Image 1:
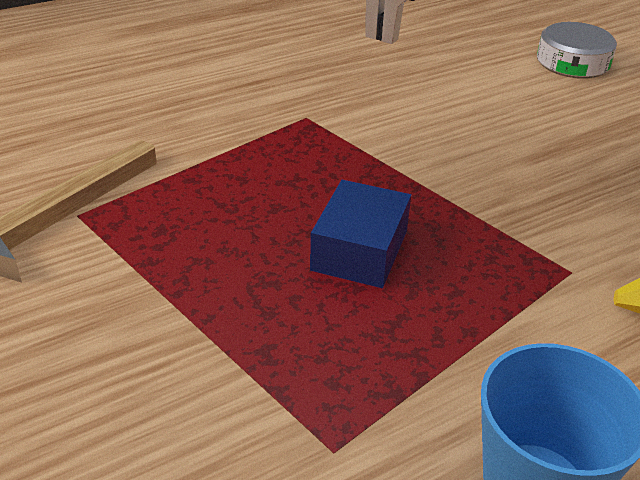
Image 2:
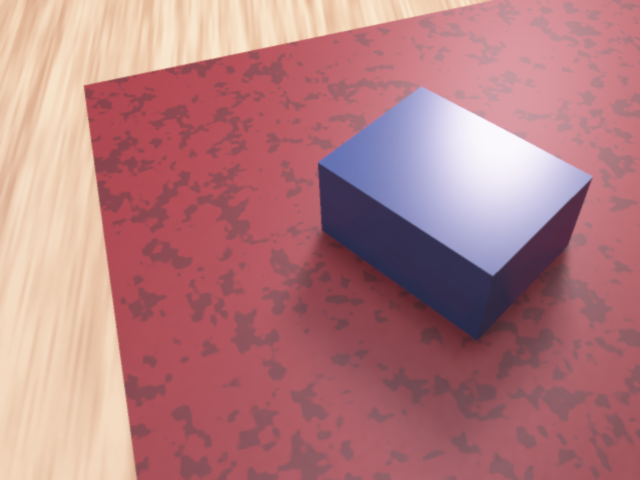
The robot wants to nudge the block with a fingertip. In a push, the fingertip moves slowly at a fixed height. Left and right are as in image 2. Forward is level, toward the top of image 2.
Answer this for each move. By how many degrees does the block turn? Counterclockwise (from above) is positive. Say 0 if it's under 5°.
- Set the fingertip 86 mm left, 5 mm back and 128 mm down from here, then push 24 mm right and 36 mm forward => 0
